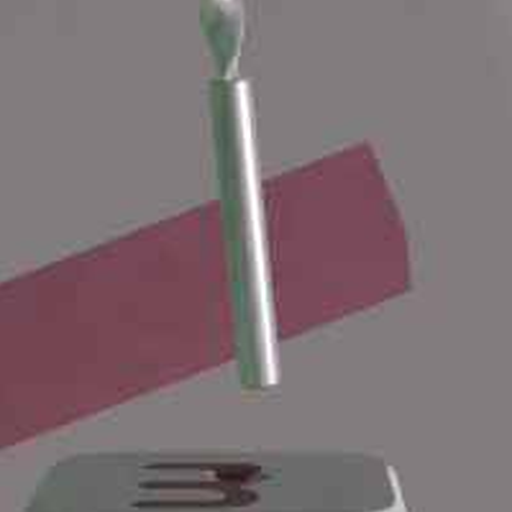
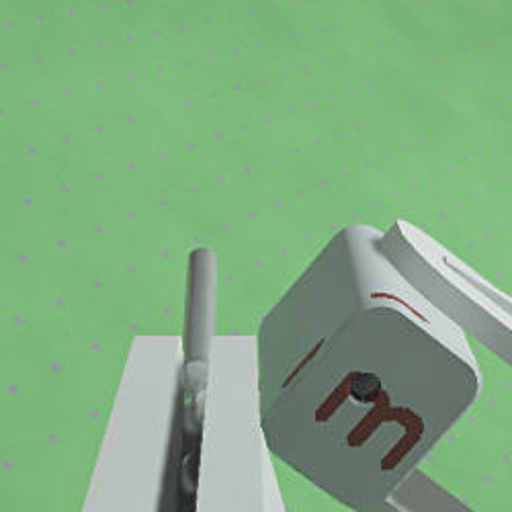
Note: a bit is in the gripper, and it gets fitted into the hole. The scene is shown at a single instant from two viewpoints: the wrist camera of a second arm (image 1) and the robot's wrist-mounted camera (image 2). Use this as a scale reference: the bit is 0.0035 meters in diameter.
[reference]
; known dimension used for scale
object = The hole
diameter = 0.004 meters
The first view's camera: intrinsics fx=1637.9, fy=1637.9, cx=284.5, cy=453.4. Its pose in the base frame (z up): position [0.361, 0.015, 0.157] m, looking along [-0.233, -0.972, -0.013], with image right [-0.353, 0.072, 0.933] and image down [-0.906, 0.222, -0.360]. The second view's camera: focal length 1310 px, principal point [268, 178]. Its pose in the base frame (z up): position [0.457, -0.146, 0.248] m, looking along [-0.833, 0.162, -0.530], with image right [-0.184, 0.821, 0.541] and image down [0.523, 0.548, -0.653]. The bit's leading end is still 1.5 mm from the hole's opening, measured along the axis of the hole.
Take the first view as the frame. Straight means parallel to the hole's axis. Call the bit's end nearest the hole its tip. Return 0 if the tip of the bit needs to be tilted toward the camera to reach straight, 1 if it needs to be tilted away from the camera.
0

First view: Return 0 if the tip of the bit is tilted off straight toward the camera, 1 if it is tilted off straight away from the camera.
1

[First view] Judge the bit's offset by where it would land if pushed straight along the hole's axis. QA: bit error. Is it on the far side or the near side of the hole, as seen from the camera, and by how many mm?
Far side, 26.3 mm

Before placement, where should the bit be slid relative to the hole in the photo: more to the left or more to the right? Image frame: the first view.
It should be slid more to the left.
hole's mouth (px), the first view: [241, 473]
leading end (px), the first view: [260, 384]
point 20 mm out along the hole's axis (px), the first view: [239, 185]
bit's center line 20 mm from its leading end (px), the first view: [236, 150]
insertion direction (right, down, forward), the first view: [0.00, 0.97, 0.22]
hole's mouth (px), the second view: [366, 389]
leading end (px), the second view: [202, 259]
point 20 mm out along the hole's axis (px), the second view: [382, 465]
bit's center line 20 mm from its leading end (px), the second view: [198, 344]
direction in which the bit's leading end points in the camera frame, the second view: [-0.03, -0.38, 0.92]
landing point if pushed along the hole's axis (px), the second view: [202, 255]
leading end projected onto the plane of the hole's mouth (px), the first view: [260, 401]
